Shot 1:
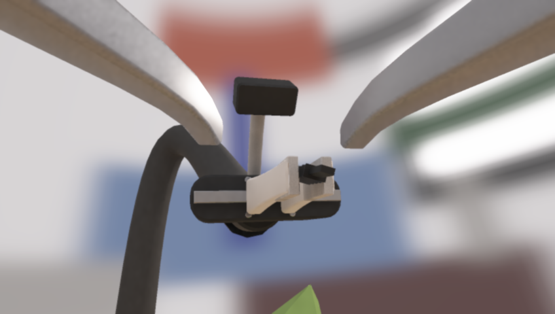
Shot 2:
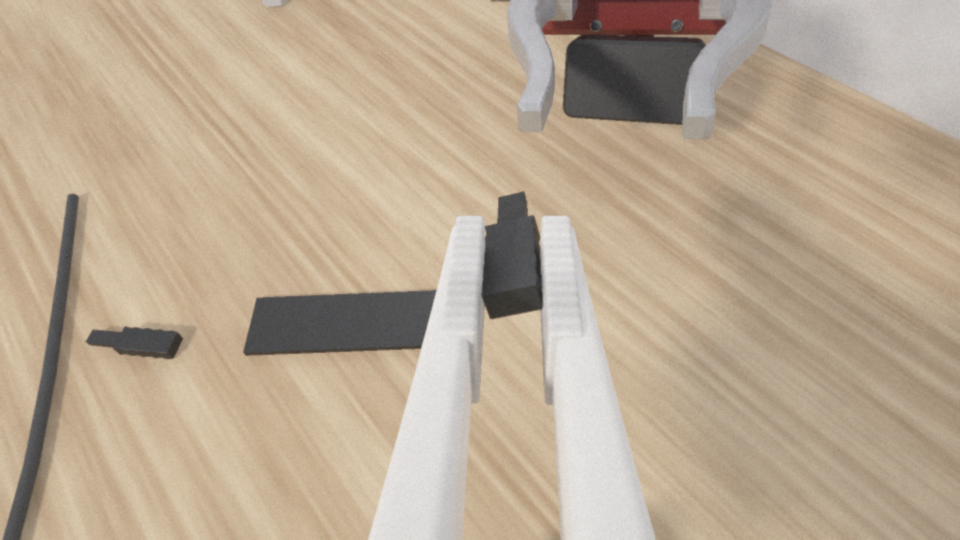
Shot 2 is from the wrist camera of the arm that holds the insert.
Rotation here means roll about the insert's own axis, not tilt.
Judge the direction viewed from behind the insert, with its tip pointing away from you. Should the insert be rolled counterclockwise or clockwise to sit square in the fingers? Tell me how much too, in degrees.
15° clockwise
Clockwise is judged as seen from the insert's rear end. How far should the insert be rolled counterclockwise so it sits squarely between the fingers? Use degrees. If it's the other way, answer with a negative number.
-15
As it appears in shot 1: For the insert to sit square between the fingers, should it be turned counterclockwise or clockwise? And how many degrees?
15° counterclockwise
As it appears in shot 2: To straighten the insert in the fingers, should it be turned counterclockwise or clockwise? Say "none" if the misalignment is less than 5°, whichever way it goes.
Clockwise
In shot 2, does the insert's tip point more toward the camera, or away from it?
Away
